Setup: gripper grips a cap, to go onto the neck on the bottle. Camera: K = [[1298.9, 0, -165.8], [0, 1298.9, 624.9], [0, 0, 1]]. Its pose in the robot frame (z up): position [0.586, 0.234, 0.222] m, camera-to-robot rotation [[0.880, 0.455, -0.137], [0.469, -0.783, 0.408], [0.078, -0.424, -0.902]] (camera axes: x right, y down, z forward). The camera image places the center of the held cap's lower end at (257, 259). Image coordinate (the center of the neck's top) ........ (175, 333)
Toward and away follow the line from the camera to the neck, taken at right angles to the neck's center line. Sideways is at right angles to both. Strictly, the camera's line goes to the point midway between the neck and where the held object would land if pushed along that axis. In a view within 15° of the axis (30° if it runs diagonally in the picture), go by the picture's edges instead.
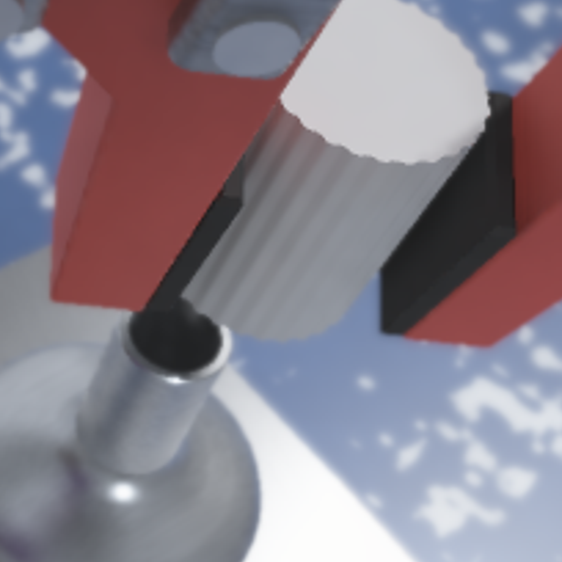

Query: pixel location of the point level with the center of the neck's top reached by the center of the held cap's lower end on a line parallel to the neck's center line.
(211, 343)
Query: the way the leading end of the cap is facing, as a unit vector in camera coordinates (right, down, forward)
[-0.13, 0.42, 0.90]
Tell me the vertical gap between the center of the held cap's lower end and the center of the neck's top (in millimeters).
12
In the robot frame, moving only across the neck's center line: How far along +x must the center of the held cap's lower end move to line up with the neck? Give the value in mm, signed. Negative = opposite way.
-3
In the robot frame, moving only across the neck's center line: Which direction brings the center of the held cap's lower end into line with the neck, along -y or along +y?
-y
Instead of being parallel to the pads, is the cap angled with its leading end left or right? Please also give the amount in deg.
3° left
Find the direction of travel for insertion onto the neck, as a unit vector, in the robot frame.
[0.00, 0.00, -1.00]
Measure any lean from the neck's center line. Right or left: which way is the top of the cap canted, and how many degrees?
Right, 3 degrees
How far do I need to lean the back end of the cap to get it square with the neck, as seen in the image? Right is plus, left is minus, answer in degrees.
-3°
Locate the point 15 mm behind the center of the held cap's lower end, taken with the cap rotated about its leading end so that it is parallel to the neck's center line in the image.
(330, 125)
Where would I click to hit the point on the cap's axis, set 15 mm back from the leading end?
(340, 126)
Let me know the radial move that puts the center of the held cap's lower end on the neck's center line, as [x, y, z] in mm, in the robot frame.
[-3.4, -0.7, 0.0]
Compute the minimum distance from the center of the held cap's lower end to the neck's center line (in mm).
3
